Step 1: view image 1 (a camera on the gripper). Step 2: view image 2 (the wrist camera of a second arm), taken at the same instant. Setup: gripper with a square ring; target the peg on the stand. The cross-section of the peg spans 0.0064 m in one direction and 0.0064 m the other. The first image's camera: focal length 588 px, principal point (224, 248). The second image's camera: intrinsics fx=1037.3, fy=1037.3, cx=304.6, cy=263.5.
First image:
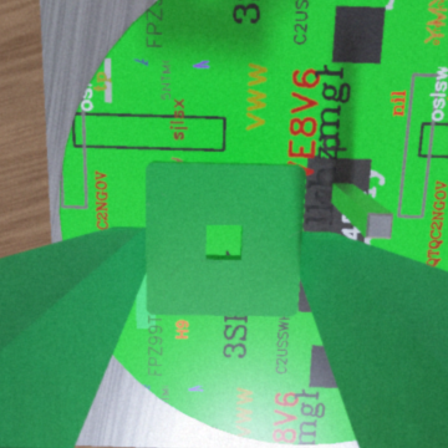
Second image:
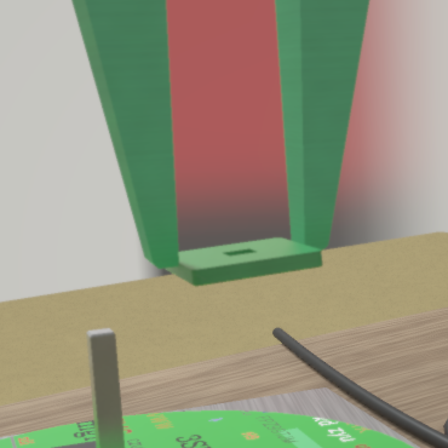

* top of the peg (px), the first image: (379, 226)
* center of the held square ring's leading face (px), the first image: (223, 238)
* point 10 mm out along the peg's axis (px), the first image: (390, 235)
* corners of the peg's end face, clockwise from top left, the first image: (370, 215), (391, 216), (389, 237), (368, 236)
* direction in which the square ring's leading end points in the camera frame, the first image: [-0.04, -0.26, 0.97]
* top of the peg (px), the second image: (100, 331)
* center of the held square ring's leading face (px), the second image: (241, 268)
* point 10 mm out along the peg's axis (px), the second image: (97, 292)
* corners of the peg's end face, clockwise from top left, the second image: (88, 330), (109, 328), (112, 331), (91, 334)
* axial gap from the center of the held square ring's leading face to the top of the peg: 12.2 mm
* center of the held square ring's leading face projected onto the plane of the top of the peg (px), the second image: (244, 312)
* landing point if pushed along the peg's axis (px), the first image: (223, 226)

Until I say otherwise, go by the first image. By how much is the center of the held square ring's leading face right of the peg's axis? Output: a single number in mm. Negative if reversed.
-38.7

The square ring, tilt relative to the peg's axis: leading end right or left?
left

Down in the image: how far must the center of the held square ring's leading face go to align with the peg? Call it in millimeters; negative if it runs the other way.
-0.1

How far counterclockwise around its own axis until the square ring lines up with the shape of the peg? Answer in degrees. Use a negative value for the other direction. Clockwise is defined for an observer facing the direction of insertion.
0

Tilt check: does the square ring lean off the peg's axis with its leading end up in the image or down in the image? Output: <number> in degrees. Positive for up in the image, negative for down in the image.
0
